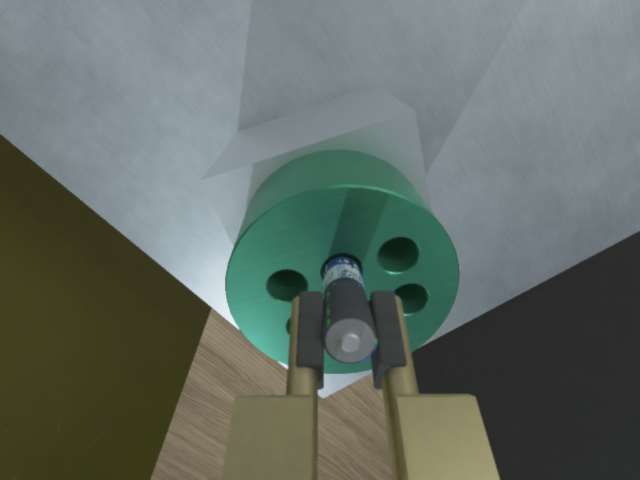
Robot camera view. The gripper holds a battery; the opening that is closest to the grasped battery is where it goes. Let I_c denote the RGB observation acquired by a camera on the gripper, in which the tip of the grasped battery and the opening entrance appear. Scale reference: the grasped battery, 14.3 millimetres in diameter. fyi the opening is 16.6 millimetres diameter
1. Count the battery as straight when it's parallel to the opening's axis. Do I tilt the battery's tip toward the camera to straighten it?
Yes.

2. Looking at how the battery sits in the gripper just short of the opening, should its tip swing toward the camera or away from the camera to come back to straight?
Its tip should swing 14.7° toward the camera.
